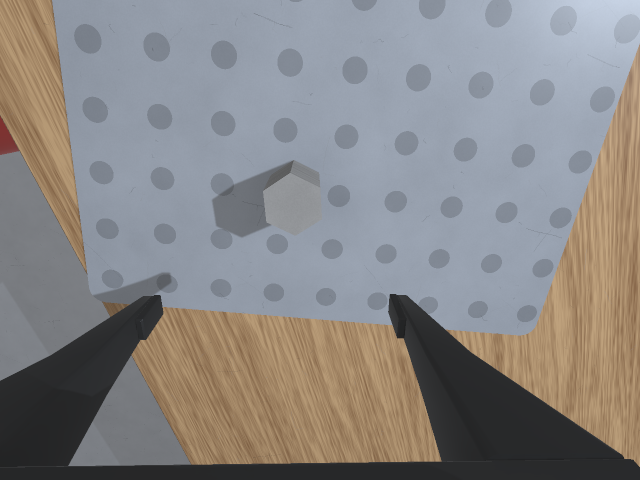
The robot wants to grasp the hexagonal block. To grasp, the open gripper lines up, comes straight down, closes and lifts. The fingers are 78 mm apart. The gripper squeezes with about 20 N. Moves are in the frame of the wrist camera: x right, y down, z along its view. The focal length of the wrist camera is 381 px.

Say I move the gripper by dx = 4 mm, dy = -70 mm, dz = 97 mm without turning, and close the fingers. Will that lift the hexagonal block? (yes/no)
no

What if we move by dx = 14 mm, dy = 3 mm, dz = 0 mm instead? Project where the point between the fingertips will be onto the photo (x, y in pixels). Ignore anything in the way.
(317, 311)

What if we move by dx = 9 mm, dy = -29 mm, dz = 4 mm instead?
(302, 221)
